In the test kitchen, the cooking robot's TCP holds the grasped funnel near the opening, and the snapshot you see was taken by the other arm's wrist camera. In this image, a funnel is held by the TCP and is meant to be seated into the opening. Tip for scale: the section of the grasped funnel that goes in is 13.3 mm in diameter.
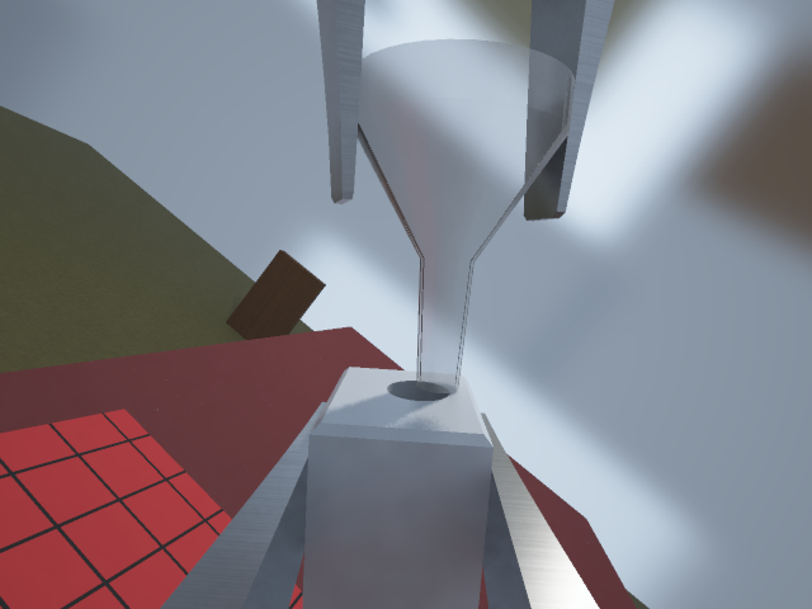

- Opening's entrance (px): (418, 390)
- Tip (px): (437, 386)
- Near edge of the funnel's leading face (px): (437, 393)
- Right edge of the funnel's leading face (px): (458, 388)
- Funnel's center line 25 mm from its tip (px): (444, 288)
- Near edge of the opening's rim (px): (416, 400)
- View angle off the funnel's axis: 73 degrees
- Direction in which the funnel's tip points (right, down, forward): [-0.07, 0.99, 0.13]

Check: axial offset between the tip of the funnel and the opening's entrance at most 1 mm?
Yes
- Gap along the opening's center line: 0.4 mm
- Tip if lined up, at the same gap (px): (418, 388)
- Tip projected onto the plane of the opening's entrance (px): (437, 388)

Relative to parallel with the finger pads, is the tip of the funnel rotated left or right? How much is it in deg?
0 degrees

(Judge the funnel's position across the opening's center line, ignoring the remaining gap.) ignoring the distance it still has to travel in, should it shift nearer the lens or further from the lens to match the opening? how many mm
nearer the lens, 3.0 mm

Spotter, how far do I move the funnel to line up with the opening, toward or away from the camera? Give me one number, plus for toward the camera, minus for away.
+3.0 mm
